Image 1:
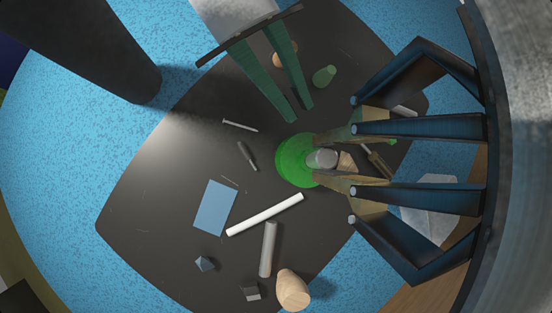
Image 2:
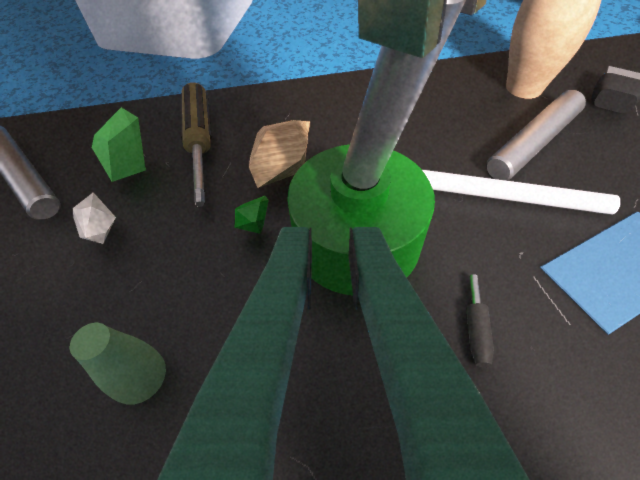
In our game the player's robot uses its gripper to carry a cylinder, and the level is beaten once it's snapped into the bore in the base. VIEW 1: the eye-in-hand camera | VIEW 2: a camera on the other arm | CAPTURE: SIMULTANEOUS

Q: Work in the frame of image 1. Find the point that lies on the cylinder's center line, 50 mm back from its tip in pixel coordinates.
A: (318, 159)

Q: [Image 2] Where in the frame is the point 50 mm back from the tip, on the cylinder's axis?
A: (392, 93)

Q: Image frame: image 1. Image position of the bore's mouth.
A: (311, 160)

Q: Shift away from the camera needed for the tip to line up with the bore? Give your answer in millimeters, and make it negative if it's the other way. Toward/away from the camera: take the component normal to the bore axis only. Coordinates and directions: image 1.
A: 0

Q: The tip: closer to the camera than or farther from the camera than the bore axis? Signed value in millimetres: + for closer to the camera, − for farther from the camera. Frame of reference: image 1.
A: 0

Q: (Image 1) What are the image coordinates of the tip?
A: (312, 160)

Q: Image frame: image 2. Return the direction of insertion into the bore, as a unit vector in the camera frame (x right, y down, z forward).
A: [0.03, 0.57, 0.82]

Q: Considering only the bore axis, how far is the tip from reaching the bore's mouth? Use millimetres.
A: 2 mm

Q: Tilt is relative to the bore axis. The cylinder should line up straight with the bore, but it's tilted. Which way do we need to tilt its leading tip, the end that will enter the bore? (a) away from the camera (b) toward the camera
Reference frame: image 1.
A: b

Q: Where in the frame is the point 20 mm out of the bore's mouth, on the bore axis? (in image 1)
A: (318, 161)

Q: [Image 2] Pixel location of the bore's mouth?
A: (360, 176)

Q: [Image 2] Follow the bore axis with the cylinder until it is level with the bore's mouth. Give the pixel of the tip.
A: (360, 176)

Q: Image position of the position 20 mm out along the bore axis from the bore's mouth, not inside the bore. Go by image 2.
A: (362, 143)

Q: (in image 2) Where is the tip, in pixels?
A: (360, 173)

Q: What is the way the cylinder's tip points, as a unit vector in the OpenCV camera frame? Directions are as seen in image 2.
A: [-0.13, 0.41, 0.90]

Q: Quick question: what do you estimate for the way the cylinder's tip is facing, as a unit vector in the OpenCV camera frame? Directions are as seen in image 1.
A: [0.06, 0.04, 1.00]

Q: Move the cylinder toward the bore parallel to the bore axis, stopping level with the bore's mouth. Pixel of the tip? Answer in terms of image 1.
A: (311, 160)

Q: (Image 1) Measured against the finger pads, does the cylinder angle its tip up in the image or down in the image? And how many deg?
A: Down, 3 degrees
